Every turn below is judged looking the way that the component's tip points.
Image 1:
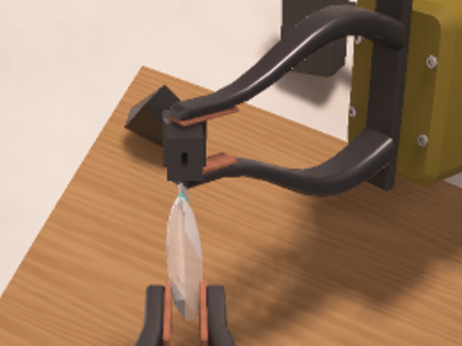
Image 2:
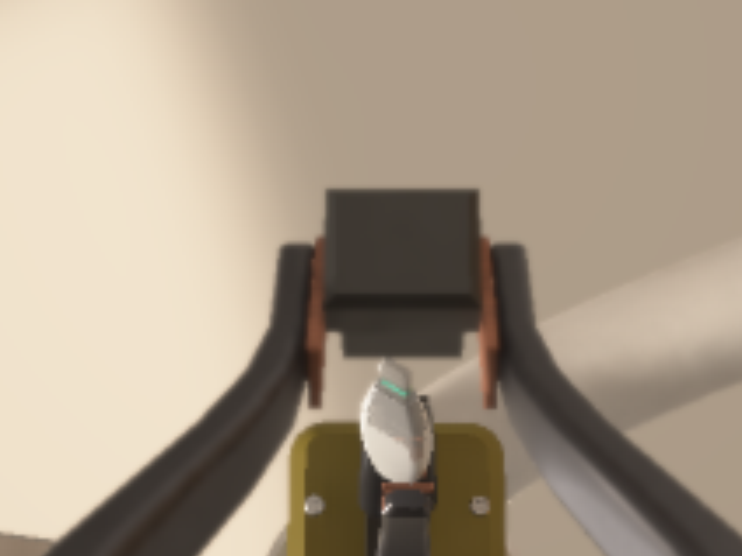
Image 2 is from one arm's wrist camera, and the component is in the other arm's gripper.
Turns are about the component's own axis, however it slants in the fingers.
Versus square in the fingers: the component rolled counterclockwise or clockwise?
counterclockwise
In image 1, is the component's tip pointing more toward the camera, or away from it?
away
